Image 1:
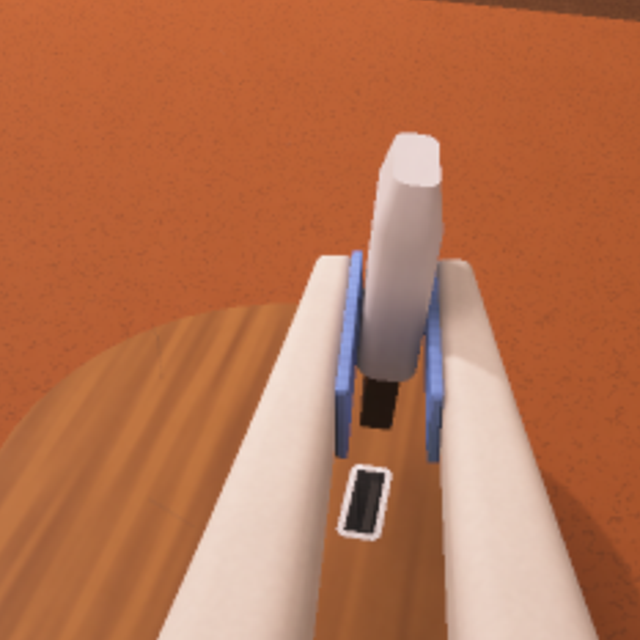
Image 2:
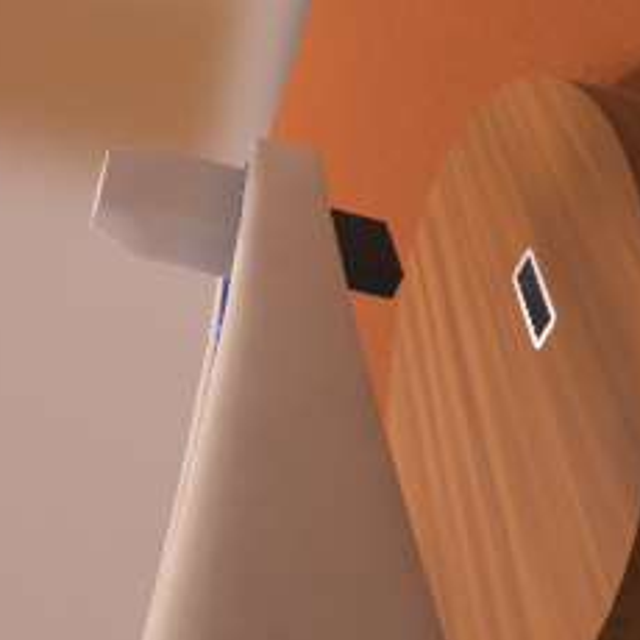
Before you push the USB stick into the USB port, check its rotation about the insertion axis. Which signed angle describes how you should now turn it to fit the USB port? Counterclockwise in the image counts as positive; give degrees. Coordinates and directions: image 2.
-7°
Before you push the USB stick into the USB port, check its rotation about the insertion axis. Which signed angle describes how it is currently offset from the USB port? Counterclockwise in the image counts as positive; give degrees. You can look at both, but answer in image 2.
+7°
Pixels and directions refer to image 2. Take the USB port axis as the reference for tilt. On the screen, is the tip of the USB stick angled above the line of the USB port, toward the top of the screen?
No
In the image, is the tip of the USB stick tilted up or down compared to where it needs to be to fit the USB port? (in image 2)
down
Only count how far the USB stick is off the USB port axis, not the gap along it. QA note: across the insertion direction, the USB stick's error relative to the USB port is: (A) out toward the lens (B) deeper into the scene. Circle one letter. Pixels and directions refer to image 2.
A
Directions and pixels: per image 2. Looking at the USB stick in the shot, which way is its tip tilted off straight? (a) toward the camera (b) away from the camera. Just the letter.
b
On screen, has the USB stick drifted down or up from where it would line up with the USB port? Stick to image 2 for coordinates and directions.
Up
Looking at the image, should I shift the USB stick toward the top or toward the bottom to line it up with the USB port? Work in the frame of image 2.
Shift it toward the bottom of the image.
